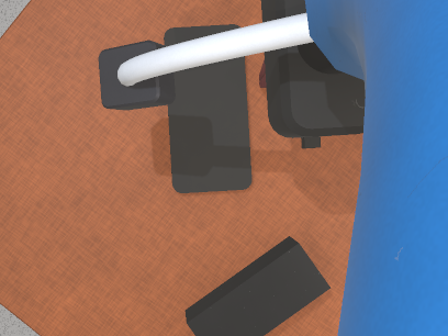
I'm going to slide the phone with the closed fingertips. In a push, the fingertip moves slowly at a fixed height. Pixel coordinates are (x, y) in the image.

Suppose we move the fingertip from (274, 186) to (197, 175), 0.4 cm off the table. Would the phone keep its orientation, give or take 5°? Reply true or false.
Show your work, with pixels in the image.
In the image, it goes mostly left.
The center of mass is at (207, 108).
The push's line passes below the center of mass.
Pushing left, below the center of mass, turns it clockwise.
Answer: false
